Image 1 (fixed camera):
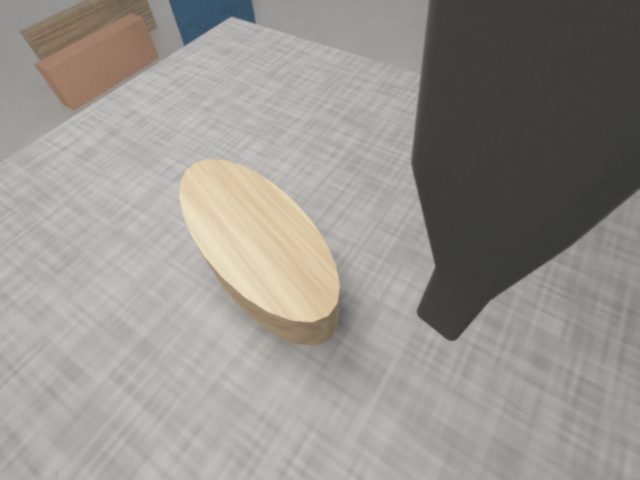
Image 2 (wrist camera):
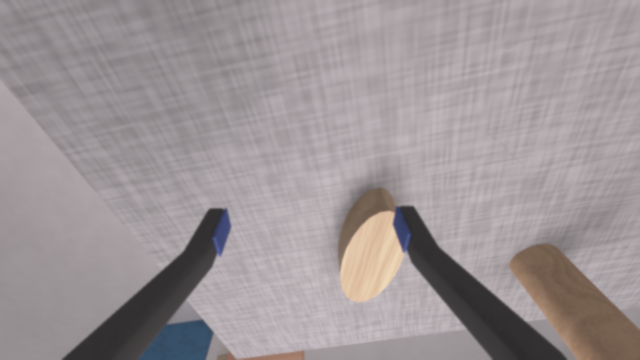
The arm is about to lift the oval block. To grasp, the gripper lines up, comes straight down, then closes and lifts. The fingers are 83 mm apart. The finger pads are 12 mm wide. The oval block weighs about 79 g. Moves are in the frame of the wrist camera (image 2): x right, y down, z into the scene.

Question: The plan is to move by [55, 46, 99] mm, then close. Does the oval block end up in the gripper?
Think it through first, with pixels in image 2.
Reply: Open fingertips: [331, 253] and [425, 251]
Their height above the table: 18 mm
Way in: clear.
The fingers overlap it by 12 mm from their tips.
Width at the pads: 49 mm
Once gripped, the pads press on it head-on.
Weight: about 79 g
Center of mass: [368, 249], 1 mm horizontally from the middle of where it's gripped
The pads can hold that.
Answer: Yes.

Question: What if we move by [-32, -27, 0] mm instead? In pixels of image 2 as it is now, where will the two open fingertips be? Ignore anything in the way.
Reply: [166, 162] and [331, 161]

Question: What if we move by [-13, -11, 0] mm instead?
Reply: [204, 195] and [368, 193]
